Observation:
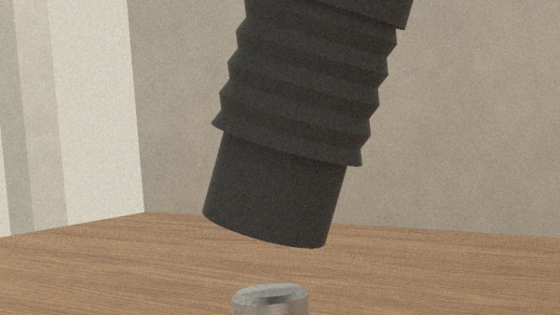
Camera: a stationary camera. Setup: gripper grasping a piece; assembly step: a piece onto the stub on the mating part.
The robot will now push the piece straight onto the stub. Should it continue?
No. Tilt the piece's upper end 19° left and 3° to the far side, pivoting on its bottom. Shift the piece 2.4 mm to the far side. Then guide it straight on.

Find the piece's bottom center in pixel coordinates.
(263, 228)

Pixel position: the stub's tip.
(269, 290)

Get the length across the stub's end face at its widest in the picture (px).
65

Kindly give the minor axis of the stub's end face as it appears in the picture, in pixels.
13

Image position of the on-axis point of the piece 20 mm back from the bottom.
(289, 137)

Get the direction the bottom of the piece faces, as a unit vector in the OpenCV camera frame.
[-0.28, 0.95, 0.11]

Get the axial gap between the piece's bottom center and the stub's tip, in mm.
13.8

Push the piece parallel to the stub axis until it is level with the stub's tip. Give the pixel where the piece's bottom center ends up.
(268, 292)

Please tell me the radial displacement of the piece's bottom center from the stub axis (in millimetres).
2.4
